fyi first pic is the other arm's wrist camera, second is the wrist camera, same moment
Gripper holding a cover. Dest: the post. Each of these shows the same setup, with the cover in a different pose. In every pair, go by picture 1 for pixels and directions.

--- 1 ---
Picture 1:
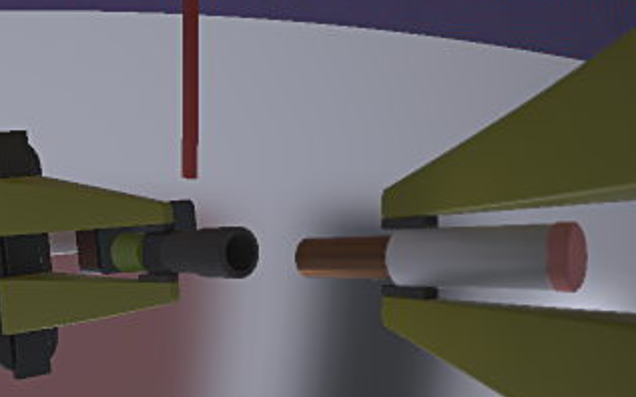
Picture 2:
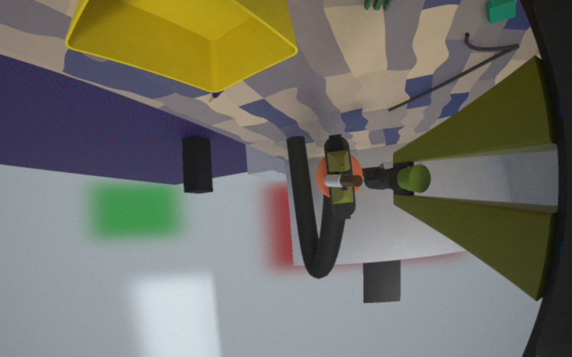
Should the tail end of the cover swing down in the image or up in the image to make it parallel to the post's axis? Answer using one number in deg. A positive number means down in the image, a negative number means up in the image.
0.6
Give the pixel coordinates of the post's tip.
[307, 257]

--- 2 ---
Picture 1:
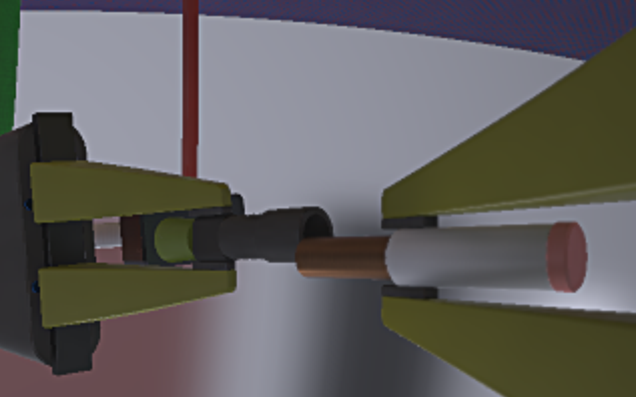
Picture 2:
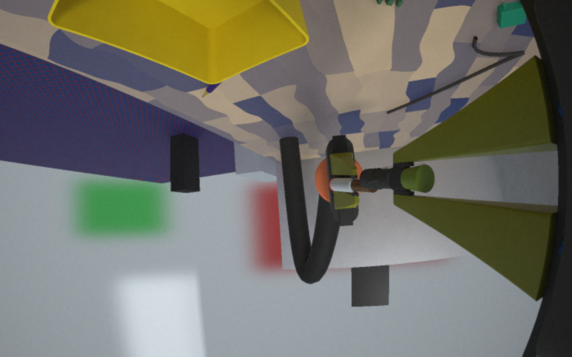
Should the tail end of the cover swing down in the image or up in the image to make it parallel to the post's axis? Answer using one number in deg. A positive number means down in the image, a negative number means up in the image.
0.0
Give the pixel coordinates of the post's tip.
[307, 257]

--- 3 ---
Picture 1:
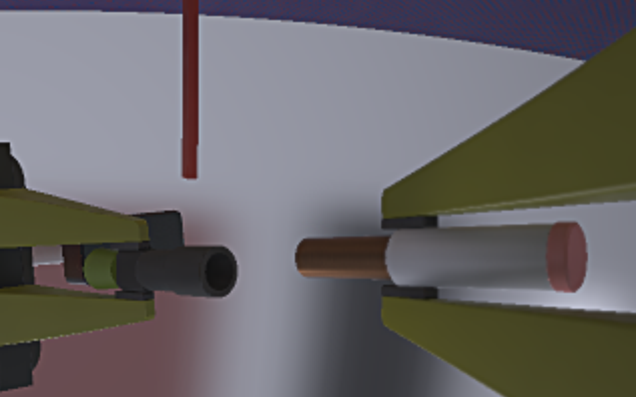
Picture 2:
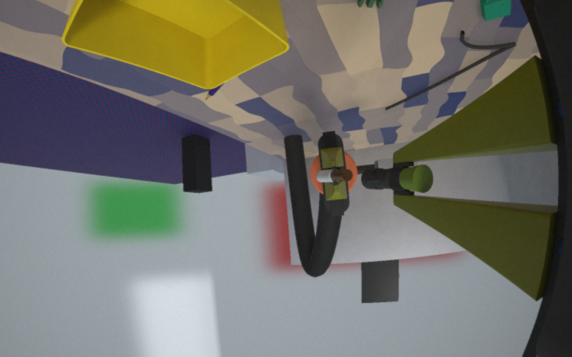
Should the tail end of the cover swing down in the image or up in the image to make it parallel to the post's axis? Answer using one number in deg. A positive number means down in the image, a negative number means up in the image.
0.0
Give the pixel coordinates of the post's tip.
[307, 257]

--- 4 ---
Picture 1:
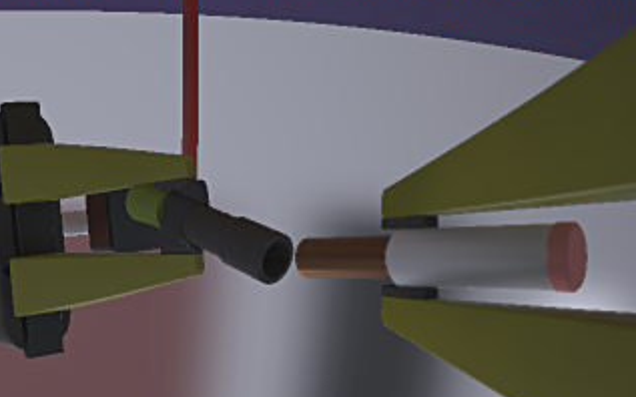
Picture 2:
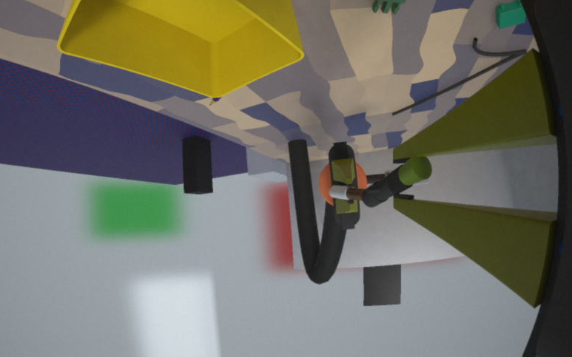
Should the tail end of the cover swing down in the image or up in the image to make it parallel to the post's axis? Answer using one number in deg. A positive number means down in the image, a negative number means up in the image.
18.6
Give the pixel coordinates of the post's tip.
[307, 257]

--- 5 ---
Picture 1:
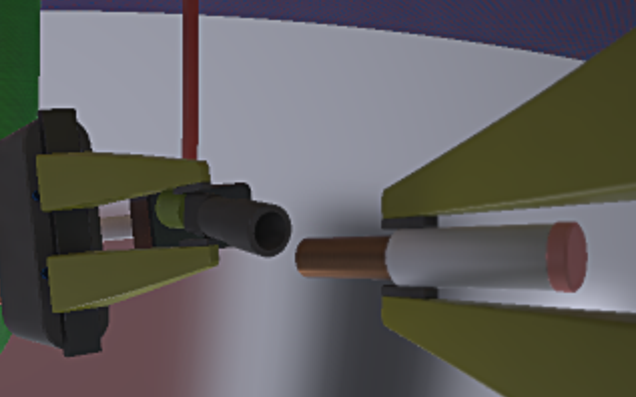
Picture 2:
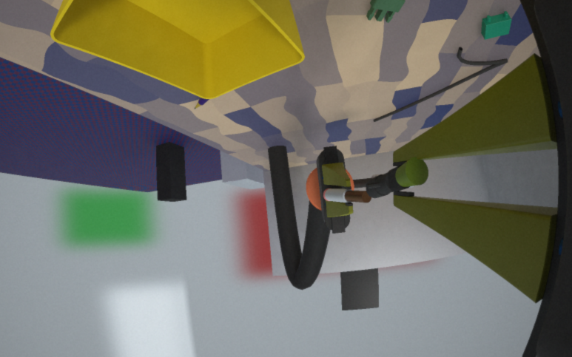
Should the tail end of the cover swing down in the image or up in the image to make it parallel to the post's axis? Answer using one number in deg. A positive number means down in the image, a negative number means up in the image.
9.4
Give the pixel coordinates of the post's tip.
[307, 257]
